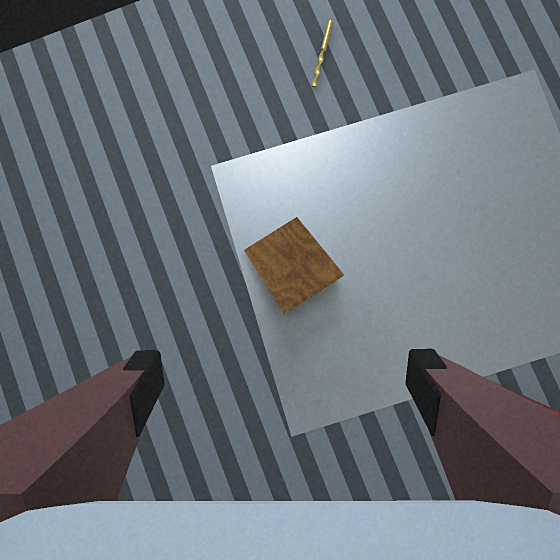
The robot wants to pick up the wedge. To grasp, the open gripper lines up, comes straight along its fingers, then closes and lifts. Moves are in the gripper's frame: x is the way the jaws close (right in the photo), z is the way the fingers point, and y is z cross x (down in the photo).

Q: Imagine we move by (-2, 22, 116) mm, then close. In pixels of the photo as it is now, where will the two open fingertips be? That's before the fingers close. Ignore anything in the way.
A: (214, 302) and (348, 301)

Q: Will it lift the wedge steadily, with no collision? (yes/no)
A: no

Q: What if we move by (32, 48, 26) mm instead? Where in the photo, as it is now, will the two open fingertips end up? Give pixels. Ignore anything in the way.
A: (256, 424) and (447, 423)

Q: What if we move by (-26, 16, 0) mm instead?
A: (100, 405) and (334, 404)

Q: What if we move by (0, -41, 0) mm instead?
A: (149, 264) and (418, 262)
